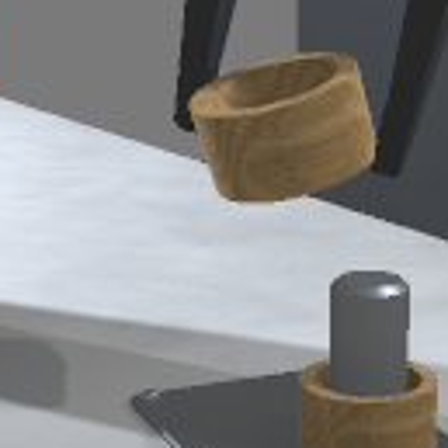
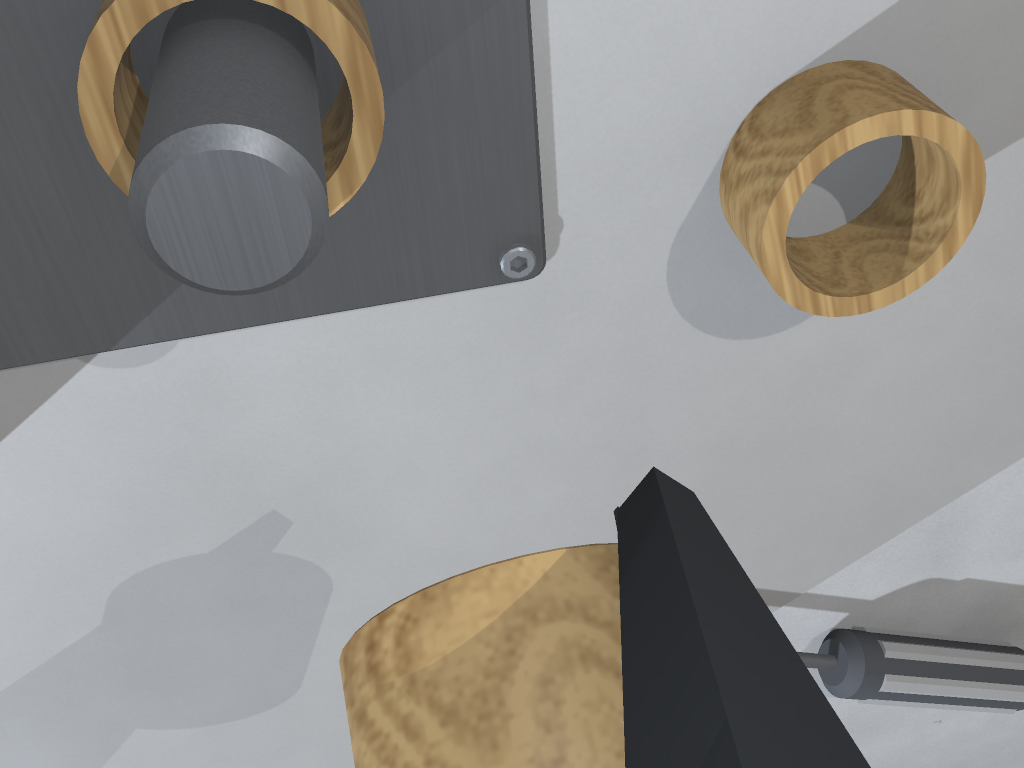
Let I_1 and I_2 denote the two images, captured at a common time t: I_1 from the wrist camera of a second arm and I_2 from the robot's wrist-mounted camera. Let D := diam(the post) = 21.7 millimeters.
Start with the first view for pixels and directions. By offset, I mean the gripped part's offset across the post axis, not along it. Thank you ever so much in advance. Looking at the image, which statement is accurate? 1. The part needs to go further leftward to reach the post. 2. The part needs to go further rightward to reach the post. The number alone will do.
2
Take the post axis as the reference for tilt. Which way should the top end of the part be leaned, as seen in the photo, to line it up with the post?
Right
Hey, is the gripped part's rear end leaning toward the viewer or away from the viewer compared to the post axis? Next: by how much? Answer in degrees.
toward, 10.2 degrees
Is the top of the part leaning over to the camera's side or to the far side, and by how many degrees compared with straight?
To the camera's side, 10.2 degrees.
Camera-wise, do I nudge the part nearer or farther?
farther
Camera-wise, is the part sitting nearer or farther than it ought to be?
nearer
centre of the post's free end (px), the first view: (370, 278)
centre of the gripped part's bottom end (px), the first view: (297, 167)
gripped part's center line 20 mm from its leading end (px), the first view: (273, 85)
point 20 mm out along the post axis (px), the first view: (372, 206)
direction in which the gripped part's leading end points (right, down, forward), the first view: [0.20, 0.82, 0.53]
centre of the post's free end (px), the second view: (230, 223)
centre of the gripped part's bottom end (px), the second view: (523, 624)
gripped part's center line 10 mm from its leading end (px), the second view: (546, 718)
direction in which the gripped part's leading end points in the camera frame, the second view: [-0.23, -0.82, 0.52]
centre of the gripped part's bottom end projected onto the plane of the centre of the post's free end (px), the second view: (470, 406)
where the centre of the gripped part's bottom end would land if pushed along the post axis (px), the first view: (297, 315)
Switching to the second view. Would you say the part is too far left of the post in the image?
No
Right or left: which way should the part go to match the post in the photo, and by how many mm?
Left, 26.0 mm
